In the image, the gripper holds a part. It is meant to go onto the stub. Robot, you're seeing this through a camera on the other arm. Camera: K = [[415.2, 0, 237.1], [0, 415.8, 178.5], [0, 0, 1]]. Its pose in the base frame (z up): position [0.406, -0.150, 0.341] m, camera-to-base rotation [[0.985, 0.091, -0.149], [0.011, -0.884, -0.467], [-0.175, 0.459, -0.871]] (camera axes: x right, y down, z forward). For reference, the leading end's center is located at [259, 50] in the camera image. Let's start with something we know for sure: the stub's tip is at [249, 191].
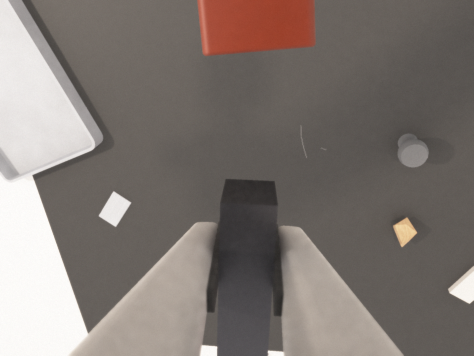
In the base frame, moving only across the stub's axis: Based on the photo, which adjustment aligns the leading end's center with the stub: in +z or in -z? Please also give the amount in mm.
-z, 6.6 mm
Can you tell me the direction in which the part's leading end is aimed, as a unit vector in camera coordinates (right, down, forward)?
[0.08, 0.95, 0.31]
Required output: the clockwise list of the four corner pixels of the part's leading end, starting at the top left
[202, 56], [216, 53], [303, 45], [316, 46]
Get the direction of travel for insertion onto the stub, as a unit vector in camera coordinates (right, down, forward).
[-0.03, 0.95, 0.31]
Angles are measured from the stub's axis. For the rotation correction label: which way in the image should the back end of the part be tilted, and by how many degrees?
Right, 7°
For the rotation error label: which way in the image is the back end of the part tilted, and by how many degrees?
Left, 7°
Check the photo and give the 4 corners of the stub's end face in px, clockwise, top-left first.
[225, 178], [274, 181], [278, 205], [220, 203]
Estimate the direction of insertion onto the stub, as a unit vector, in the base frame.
[0.01, -0.98, 0.17]
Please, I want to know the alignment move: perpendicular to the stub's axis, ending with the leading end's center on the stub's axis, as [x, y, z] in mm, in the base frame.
[-1.4, -1.2, -6.6]
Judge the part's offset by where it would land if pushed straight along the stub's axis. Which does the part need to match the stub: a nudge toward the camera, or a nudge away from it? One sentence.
It needs a nudge away from the camera.
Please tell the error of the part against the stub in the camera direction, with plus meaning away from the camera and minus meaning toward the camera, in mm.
-6.9 mm
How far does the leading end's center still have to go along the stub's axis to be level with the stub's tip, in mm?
27.4 mm
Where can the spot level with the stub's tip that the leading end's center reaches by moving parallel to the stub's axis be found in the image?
[251, 203]
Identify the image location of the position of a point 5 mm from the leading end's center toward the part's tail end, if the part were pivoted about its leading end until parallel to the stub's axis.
[260, 18]
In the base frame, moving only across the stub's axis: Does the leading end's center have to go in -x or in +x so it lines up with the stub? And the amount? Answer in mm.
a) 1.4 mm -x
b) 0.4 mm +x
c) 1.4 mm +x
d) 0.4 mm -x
a
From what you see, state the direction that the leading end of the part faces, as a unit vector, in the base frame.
[0.12, -0.98, 0.15]
